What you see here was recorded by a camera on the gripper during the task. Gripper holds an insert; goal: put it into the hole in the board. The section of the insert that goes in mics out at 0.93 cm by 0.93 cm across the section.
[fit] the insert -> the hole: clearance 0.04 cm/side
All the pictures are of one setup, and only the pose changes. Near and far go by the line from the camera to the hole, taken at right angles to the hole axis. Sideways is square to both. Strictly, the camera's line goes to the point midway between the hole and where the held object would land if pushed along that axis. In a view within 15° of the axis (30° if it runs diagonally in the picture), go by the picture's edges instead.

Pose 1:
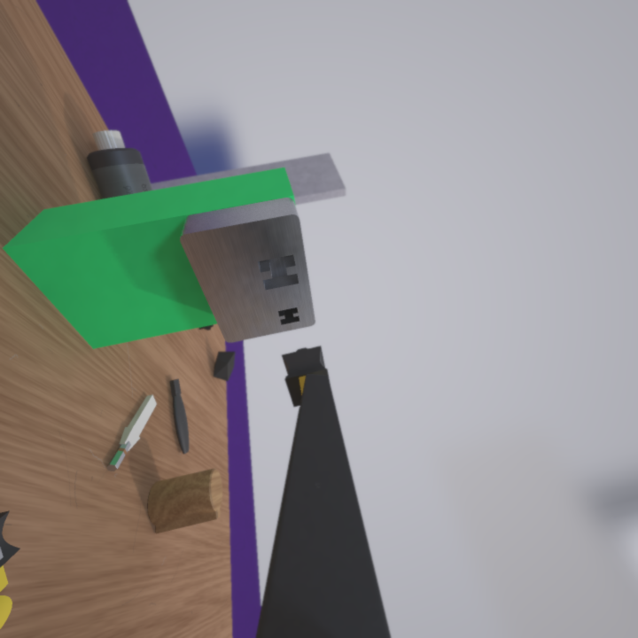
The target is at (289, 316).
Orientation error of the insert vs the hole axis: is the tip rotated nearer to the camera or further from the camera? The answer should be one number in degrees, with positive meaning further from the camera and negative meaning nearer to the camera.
3.5

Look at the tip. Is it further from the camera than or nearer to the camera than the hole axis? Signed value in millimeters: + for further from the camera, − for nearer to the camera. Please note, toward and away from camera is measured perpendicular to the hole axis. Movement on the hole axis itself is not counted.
-3.5

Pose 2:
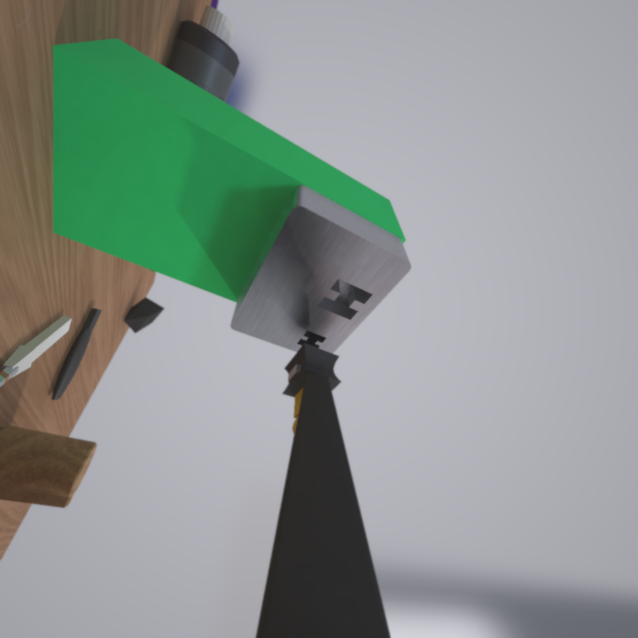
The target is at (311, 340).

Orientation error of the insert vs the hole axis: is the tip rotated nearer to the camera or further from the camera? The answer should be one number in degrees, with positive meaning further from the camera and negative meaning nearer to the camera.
0.4

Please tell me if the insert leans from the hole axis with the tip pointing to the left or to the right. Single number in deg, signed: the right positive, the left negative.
0.1

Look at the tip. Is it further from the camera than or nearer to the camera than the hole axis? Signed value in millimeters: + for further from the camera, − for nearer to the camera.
0.0

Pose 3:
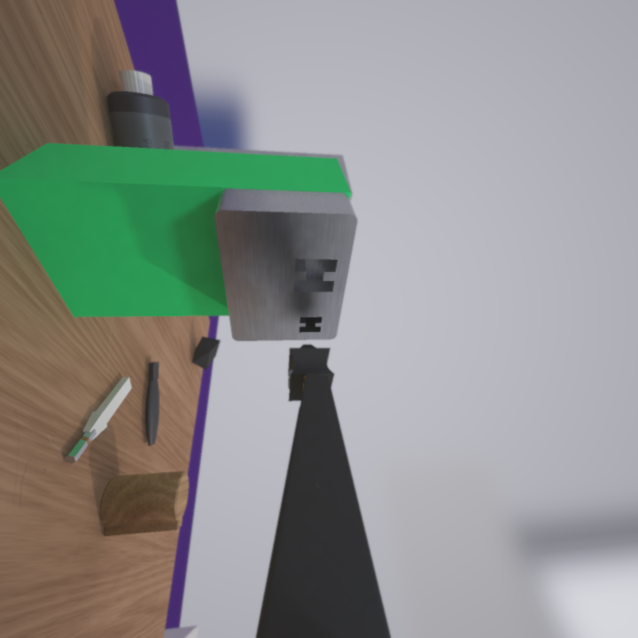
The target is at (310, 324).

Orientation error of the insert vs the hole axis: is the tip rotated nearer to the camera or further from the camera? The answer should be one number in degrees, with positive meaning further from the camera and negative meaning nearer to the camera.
0.3

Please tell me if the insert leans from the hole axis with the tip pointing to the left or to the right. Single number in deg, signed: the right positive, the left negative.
0.4

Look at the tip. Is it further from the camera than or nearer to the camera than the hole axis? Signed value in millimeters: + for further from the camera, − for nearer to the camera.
4.1

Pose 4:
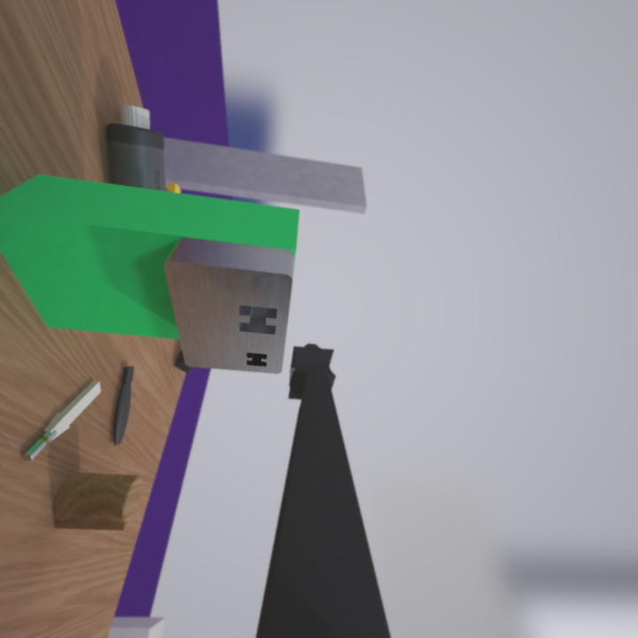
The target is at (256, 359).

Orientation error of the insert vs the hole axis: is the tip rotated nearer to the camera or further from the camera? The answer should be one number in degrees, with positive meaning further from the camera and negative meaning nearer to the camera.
-0.9

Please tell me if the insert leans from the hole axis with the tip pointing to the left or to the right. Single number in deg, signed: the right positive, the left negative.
-0.6

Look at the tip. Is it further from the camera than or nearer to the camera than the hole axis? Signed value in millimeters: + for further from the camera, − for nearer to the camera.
-23.0

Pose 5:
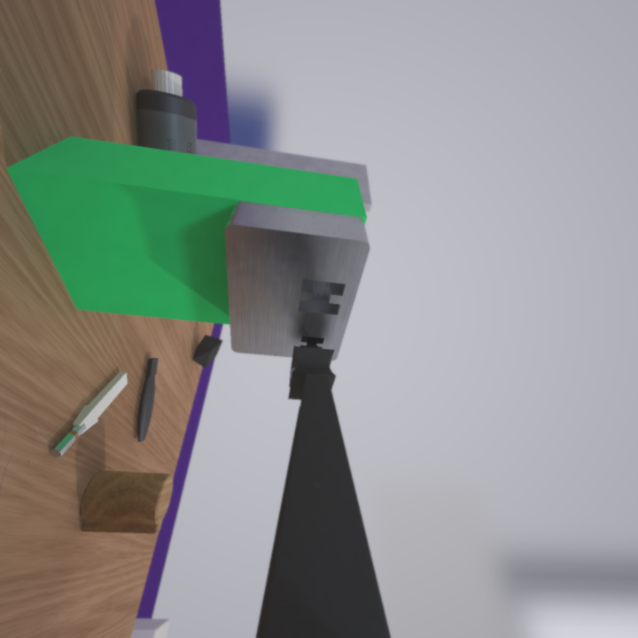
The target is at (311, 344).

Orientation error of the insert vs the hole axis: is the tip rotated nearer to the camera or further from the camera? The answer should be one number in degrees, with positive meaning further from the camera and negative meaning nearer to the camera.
0.0

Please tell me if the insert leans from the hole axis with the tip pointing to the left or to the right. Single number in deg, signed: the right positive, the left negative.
0.0

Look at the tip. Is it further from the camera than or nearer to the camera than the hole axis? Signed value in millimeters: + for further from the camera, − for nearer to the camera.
0.0

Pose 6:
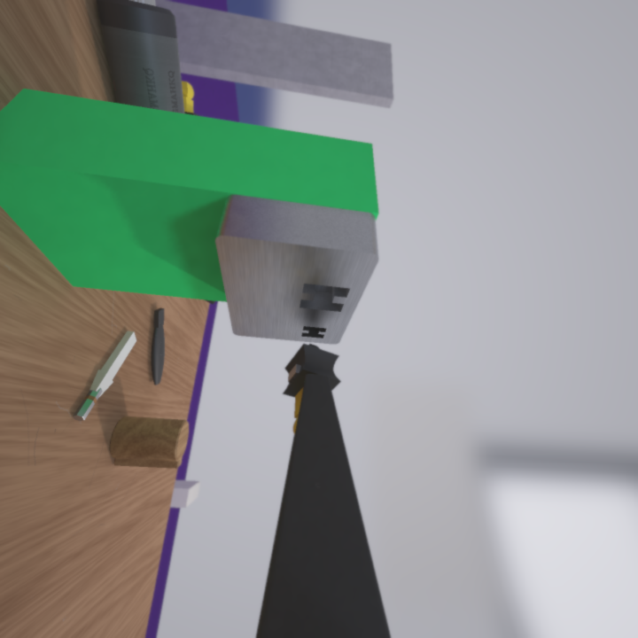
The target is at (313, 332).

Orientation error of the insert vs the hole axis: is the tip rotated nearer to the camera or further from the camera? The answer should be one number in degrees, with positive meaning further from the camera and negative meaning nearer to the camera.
16.2

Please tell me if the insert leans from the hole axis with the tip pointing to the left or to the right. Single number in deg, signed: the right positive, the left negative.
-1.5

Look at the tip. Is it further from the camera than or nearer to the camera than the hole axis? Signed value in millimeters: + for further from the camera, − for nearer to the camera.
4.9

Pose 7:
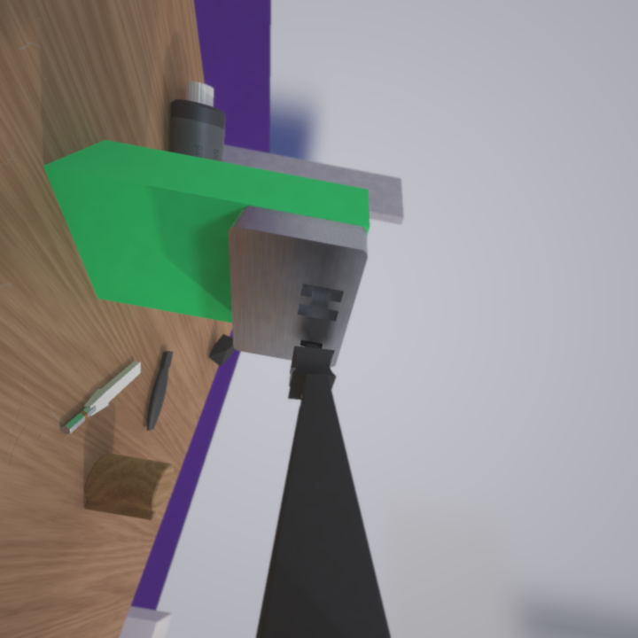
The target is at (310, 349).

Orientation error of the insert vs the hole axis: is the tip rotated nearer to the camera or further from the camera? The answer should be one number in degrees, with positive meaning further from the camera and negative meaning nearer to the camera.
-0.9

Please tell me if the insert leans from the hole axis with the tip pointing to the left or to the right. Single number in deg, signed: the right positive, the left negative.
-6.5

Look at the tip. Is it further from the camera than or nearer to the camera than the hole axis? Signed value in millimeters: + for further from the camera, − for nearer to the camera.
-3.2

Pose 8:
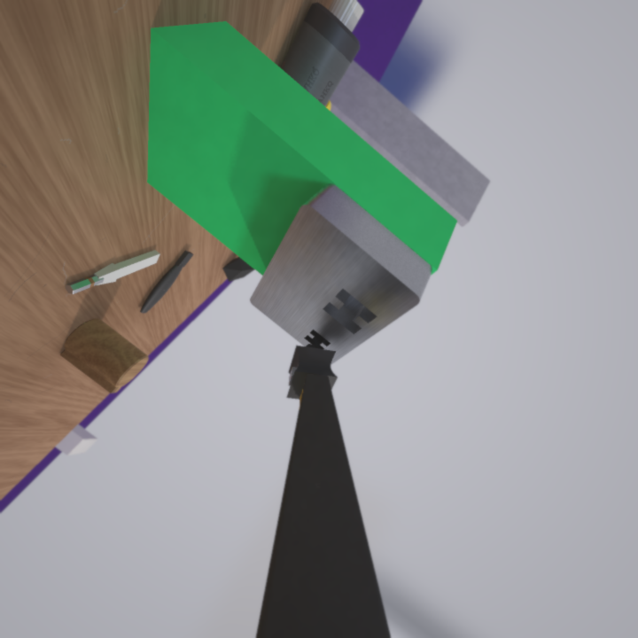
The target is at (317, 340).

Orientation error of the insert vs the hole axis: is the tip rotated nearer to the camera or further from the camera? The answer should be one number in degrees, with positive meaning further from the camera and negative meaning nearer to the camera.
12.7

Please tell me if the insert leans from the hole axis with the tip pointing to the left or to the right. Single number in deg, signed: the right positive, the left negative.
-24.8

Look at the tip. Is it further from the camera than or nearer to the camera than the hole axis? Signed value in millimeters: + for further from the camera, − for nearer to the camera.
1.4
